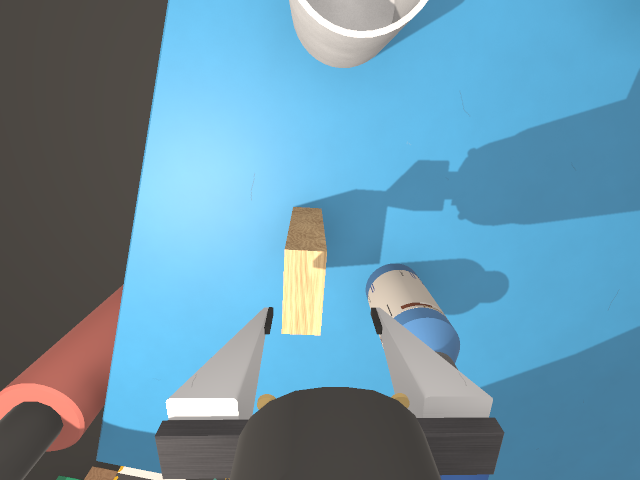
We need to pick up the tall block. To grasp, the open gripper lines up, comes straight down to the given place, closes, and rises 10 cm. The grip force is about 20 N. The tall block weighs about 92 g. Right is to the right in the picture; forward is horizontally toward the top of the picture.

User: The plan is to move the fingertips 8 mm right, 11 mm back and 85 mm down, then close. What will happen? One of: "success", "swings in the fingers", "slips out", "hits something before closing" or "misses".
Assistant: hits something before closing

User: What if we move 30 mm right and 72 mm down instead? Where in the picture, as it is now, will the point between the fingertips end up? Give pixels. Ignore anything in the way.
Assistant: [362, 254]

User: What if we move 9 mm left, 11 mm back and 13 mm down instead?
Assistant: [305, 316]
